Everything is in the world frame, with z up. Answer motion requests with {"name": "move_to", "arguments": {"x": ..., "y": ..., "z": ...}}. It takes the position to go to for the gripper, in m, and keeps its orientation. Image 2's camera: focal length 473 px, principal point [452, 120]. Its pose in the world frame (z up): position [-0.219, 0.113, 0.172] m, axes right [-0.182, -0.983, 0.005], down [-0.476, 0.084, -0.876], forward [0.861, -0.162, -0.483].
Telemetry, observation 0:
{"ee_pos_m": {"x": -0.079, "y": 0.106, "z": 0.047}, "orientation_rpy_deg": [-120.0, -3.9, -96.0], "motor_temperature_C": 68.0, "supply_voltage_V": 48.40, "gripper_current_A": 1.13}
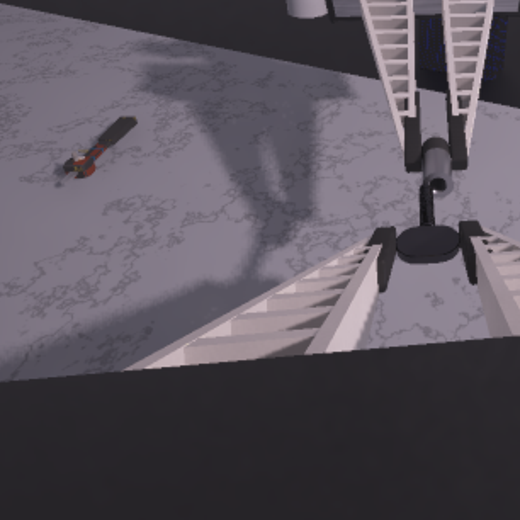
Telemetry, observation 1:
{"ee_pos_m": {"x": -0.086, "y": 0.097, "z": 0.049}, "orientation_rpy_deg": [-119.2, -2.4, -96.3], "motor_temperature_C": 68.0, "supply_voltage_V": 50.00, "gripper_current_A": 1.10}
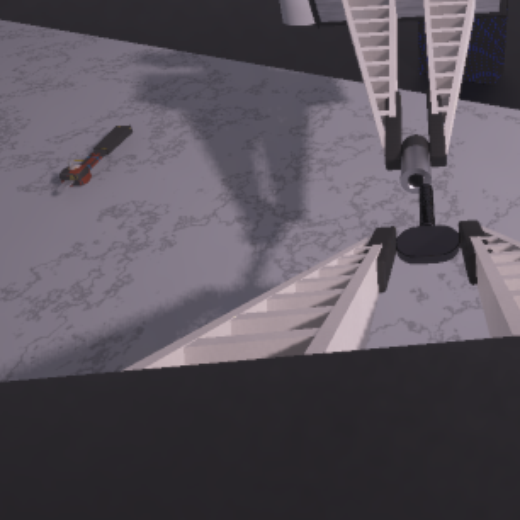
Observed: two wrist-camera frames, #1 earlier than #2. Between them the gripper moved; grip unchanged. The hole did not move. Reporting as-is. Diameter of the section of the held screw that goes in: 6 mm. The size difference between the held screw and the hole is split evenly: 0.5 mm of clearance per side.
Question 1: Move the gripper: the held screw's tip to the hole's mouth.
{"name": "move_to", "arguments": {"x": -0.080, "y": 0.101, "z": 0.049}}
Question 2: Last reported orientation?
[-119.2, -2.4, -96.3]
